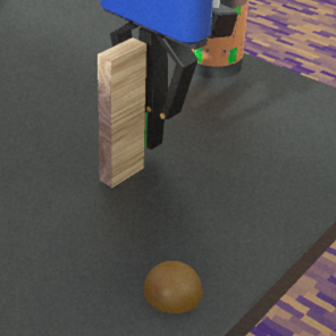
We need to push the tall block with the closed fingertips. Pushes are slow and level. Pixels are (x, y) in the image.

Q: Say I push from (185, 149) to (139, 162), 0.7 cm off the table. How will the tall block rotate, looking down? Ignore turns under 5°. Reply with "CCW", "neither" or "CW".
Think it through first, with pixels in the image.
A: In the image, it goes mostly left.
The center of mass is at (122, 114). Projected to the push's height, it's at (121, 167).
The push's line passes through the center of mass.
Pushing left, through the center of mass, slides it with almost no turn.
Answer: neither
